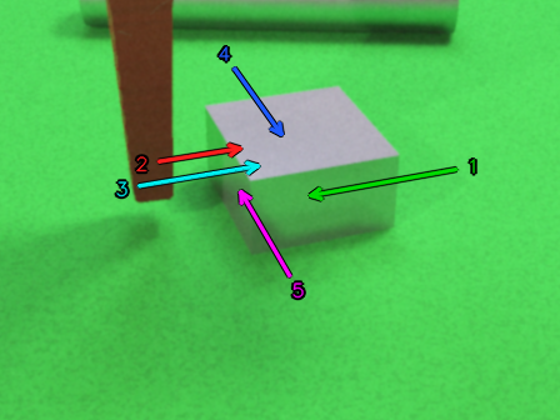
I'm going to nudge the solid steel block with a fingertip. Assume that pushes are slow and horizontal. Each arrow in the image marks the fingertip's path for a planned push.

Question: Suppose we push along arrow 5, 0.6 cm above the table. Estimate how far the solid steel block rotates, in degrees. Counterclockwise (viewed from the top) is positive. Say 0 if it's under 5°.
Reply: -41
